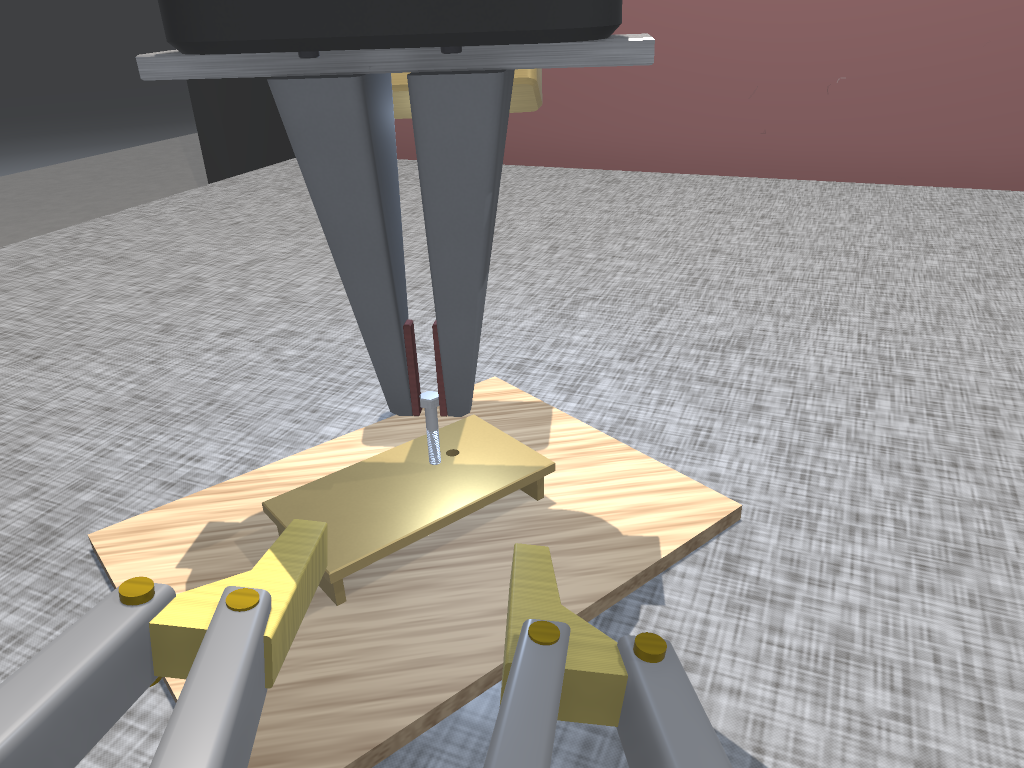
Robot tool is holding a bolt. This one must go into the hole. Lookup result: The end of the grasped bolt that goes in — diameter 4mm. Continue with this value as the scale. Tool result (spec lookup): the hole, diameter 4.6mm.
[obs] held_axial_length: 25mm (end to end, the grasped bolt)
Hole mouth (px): (452, 452)
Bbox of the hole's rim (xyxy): [445, 449, 459, 456]
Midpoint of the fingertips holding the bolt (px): (431, 413)
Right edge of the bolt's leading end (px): (441, 461)
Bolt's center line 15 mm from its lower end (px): (431, 422)
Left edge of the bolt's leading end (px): (429, 462)
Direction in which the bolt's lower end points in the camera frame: [0.02, 0.89, 0.46]
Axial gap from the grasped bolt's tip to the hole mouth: 2.1 mm
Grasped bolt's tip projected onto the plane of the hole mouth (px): (435, 467)
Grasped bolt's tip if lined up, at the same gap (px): (452, 447)

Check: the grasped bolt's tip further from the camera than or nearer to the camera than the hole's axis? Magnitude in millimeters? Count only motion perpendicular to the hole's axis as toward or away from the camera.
8.2 mm nearer

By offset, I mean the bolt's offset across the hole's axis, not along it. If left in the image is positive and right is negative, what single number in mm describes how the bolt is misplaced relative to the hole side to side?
+6.0 mm

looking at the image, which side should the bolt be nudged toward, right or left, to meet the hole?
right

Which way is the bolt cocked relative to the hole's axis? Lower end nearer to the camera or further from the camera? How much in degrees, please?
0°
